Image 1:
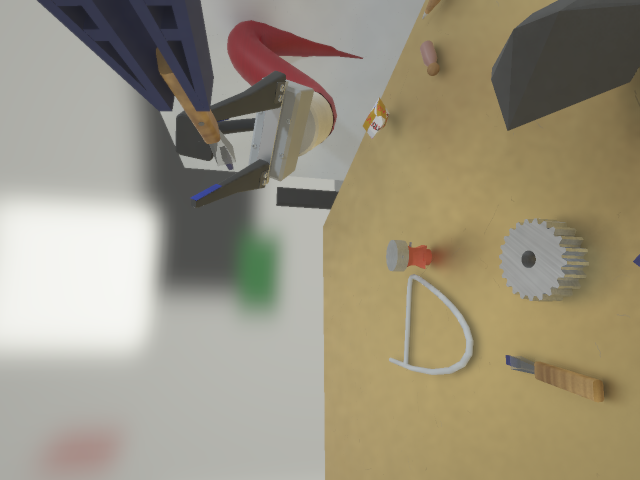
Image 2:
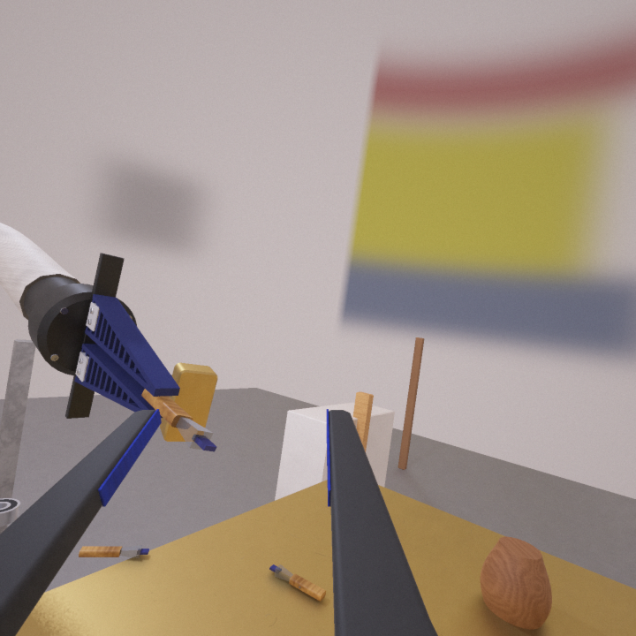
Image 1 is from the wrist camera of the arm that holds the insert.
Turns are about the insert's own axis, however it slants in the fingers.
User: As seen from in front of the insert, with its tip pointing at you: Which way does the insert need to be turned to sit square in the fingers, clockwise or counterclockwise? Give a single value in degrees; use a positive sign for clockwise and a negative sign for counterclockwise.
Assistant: -15
